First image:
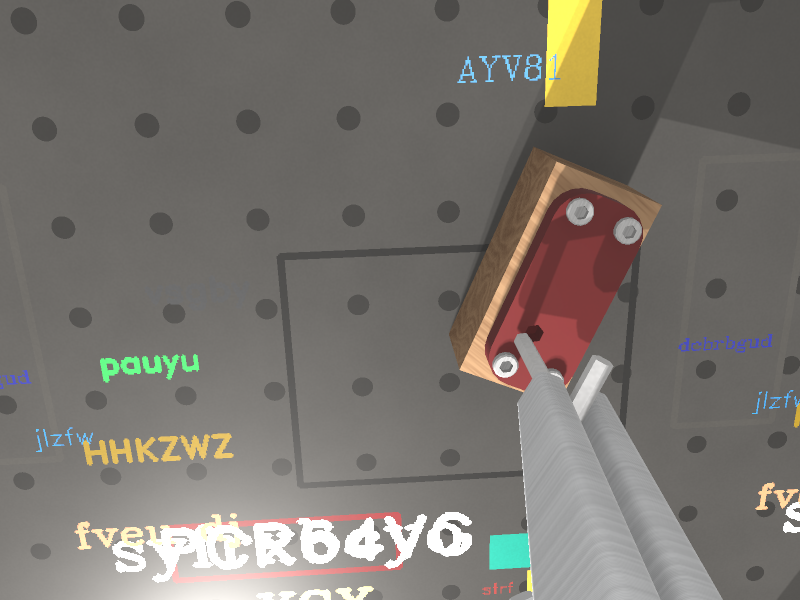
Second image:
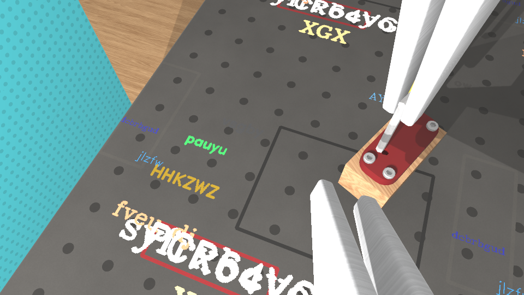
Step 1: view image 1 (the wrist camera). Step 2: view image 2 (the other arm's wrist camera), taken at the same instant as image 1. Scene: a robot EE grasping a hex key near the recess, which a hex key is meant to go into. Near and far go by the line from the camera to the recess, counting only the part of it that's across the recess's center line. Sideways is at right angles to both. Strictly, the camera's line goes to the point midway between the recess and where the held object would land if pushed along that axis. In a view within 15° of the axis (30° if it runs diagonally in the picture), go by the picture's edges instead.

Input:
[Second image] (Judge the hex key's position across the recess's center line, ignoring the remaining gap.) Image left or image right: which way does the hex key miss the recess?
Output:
Image left
